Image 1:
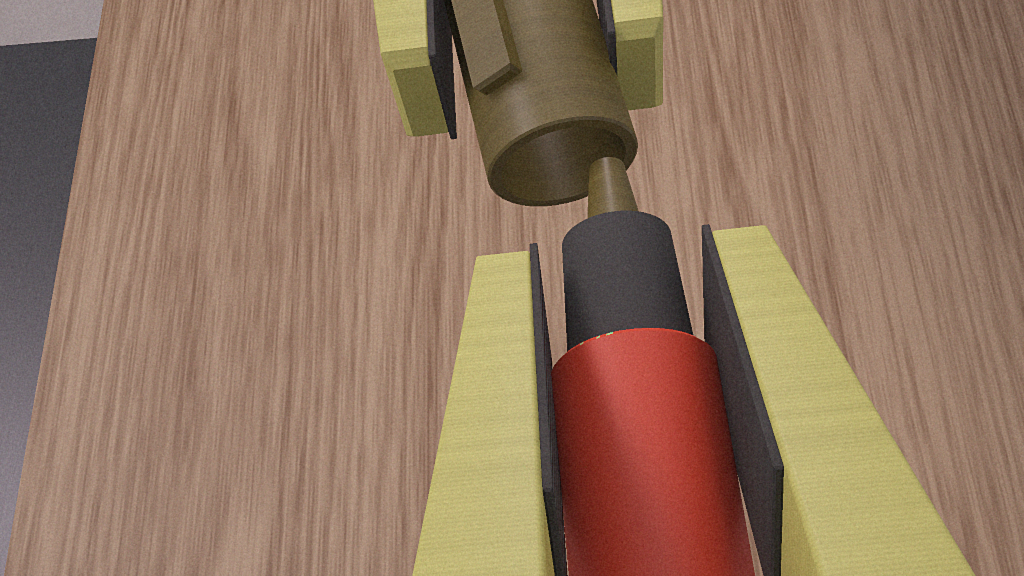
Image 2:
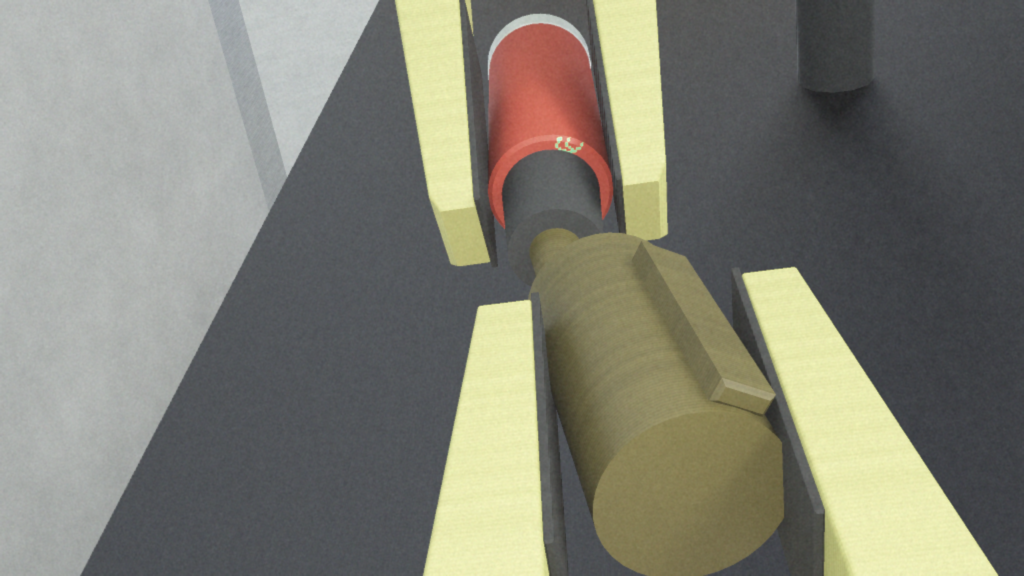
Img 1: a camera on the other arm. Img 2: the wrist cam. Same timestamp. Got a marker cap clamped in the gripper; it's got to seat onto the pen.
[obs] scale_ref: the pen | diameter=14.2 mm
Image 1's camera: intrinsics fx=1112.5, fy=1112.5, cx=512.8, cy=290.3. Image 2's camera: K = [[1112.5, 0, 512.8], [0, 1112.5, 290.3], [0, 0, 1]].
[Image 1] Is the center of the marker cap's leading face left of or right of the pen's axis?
Left
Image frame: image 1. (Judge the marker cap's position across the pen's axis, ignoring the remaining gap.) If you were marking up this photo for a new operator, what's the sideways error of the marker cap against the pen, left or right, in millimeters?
Left, 5.2 mm
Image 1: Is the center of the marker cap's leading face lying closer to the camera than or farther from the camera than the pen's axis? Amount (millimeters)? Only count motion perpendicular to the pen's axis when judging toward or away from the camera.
0.6 mm farther
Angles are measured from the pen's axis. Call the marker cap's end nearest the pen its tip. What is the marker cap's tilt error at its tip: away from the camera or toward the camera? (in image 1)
The tip is off by 4.7° away from the camera.
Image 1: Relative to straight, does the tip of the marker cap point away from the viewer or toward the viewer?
away
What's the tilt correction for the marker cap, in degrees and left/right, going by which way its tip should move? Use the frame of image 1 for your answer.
8.0° left
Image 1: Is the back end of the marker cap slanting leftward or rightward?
It slants leftward.
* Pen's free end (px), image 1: (606, 167)
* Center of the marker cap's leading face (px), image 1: (563, 165)
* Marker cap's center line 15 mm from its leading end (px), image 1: (536, 69)
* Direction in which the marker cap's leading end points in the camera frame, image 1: [0.21, 0.87, -0.44]
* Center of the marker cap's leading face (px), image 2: (603, 302)
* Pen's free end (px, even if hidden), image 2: (560, 296)
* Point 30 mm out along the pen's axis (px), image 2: (575, 459)
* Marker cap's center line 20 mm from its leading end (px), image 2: (643, 389)
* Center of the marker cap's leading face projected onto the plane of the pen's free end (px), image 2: (602, 295)
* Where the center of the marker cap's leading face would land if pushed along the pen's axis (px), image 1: (564, 176)
